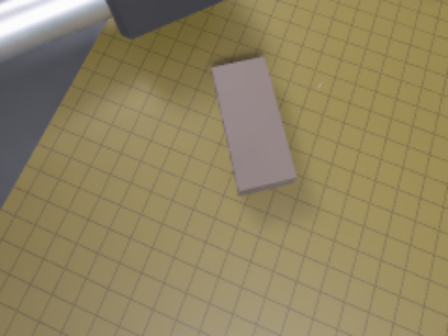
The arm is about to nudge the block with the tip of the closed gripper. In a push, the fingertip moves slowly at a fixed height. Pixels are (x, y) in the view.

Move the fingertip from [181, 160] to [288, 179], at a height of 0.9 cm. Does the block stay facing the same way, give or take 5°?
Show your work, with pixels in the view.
In the view, it goes mostly right.
The center of mass is at [251, 124].
The push's line passes below the center of mass.
Pushing right, below the center of mass, turns it counterclockwise.
Answer: No.
